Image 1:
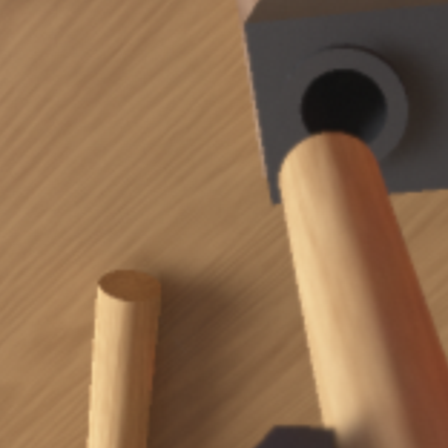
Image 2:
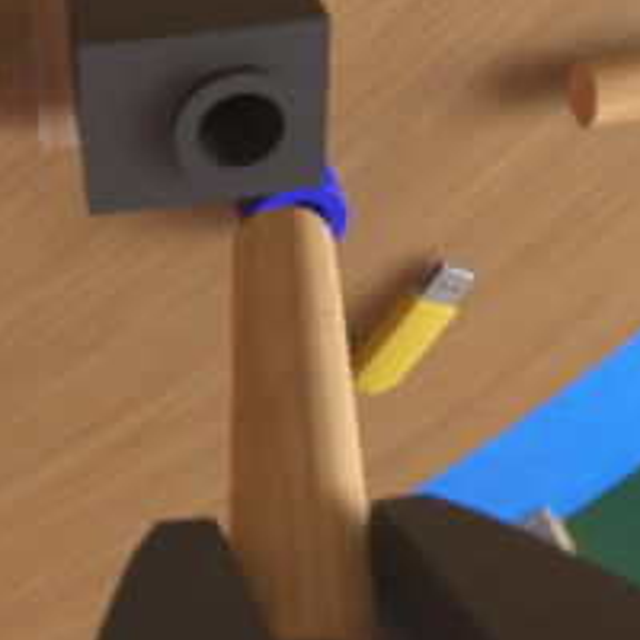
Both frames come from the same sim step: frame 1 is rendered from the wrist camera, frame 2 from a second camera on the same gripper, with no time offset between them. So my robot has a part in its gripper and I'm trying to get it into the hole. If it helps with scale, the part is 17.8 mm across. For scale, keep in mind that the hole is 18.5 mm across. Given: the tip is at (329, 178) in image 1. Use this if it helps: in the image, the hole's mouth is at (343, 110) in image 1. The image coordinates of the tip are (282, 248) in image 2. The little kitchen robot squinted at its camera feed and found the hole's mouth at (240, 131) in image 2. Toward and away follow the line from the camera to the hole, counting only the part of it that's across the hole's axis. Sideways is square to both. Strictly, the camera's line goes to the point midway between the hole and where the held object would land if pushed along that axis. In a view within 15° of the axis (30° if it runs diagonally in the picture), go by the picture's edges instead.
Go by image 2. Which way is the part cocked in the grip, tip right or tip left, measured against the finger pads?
right

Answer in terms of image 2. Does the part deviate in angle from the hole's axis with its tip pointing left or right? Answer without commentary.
right

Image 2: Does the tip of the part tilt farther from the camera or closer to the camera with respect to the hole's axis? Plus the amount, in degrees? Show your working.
Tip at (282, 248)
50 mm back along its center line: (293, 432)
If it were straight, that would be at (354, 453)
The difference has a component of 34.2 px closer to the camera
At about 4.23 px/mm, that's 34.2 / 4.23 = 8.1 mm
Its tail end leans asin(8.1 / 50) = 9° that way, so its tip points farther from the camera
=> 9° farther
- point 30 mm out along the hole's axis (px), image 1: (333, 162)
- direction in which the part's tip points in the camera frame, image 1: [-0.19, -0.41, 0.89]
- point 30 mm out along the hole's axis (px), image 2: (273, 219)
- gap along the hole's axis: 38.3 mm
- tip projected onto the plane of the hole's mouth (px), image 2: (240, 132)
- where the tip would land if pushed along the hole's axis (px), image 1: (343, 108)

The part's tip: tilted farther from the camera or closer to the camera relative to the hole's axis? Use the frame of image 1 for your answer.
closer

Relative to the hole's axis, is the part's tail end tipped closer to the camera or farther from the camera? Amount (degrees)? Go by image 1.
3° farther
